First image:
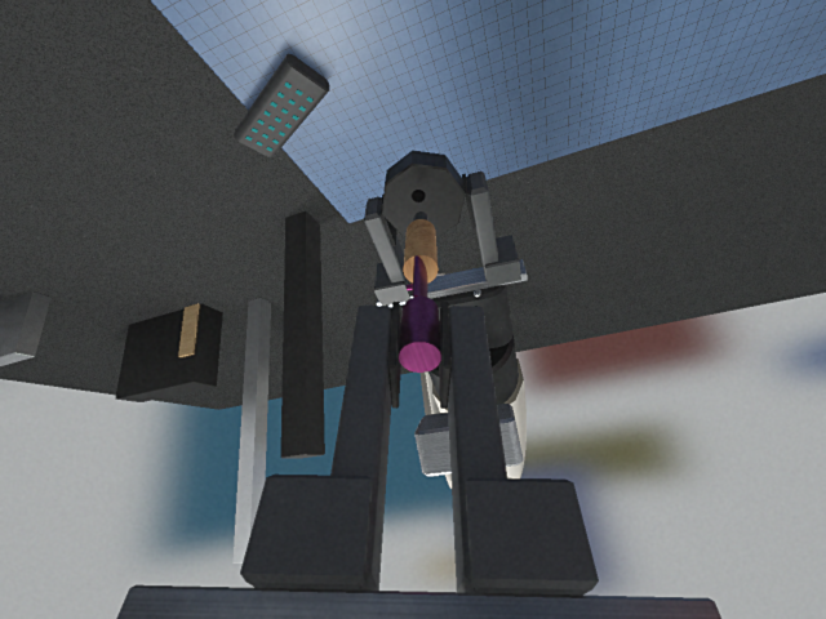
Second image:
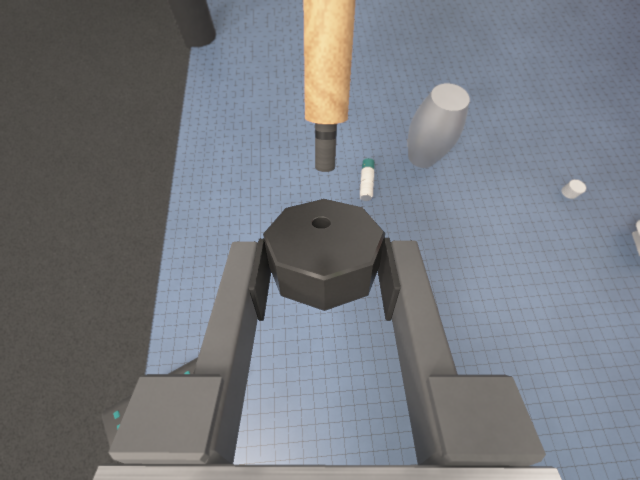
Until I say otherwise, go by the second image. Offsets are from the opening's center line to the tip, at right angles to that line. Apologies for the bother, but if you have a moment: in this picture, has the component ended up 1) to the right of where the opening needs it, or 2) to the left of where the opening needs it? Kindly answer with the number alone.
1
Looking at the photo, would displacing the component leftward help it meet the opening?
Yes
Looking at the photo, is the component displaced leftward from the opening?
No
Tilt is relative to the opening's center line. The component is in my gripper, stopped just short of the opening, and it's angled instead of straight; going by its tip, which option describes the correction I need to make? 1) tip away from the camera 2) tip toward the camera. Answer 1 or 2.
1
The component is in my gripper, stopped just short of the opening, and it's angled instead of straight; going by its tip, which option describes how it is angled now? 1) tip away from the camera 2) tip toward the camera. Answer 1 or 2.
2
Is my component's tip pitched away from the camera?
No.
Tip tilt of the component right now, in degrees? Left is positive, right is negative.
+1.8°
